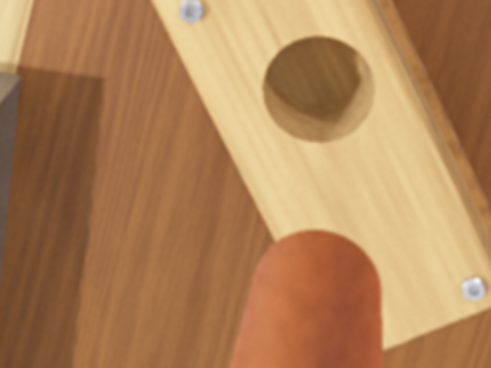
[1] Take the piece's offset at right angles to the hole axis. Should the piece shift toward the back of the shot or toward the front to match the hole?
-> Toward the front
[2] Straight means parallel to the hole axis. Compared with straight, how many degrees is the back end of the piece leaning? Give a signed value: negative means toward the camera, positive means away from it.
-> -5°
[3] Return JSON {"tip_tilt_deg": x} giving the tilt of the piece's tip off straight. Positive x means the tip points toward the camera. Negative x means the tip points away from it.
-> {"tip_tilt_deg": -5}
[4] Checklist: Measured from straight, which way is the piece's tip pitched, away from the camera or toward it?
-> The tip is pitched 5° away from the camera.
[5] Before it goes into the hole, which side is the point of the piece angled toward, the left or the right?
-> It's angled toward the right.
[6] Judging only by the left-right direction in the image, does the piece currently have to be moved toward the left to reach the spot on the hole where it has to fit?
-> No
